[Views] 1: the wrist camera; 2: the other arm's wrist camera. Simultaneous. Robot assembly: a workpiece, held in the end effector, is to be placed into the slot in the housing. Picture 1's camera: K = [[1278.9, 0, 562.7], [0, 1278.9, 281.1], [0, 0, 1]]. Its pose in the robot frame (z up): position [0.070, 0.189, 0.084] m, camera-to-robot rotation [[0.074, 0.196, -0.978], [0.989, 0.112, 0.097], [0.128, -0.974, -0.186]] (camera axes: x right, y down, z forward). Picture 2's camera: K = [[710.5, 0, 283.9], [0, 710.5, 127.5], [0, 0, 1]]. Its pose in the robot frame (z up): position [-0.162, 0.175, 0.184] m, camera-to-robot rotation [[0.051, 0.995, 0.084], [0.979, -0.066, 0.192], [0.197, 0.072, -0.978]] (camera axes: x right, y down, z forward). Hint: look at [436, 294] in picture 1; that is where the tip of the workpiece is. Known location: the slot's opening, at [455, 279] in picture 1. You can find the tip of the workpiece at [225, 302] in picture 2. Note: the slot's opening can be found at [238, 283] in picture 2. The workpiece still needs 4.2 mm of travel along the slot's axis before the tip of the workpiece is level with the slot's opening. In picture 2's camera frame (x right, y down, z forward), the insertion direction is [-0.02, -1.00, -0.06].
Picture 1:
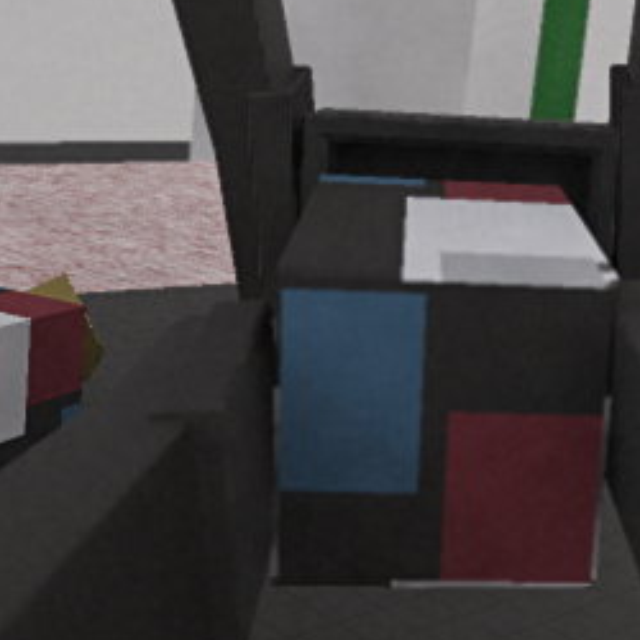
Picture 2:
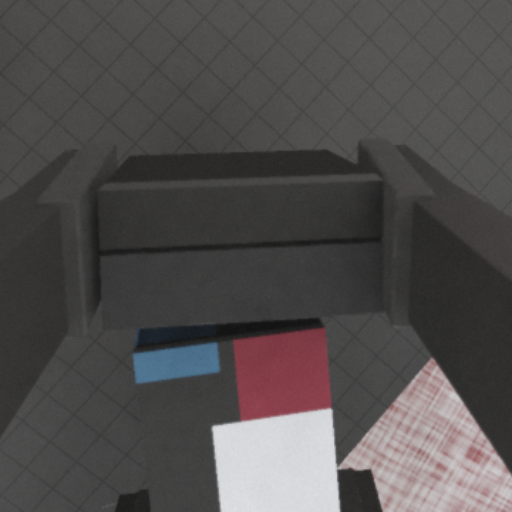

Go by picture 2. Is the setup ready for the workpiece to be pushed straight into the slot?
Not yet. Tilt the workpiece's back end 4 degrees left and 3 degrees towards the camera, pivoting on its tip. Shift the workpiece 2.7 mm right. Then guide it straight in.
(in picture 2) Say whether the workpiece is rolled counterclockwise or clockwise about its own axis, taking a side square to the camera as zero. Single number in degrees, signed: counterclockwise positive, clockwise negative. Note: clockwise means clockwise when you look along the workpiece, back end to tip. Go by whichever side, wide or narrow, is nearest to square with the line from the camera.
-1
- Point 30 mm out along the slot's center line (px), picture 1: [445, 321]
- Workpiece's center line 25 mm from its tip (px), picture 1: [438, 342]
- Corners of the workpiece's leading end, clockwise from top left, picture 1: [325, 178], [553, 189], [539, 403], [320, 397]
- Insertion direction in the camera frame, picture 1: [-0.04, -0.18, 0.98]
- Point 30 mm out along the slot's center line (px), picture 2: [241, 430]
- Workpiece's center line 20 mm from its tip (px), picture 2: [234, 396]
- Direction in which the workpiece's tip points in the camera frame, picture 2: [-0.08, -0.99, -0.13]
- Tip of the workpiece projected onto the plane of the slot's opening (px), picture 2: [224, 282]
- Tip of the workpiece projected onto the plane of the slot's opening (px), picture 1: [437, 289]
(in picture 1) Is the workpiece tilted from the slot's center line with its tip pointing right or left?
Left
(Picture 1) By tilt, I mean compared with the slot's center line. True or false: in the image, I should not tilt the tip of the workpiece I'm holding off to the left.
True
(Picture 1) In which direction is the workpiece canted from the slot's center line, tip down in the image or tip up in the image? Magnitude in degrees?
3 degrees up
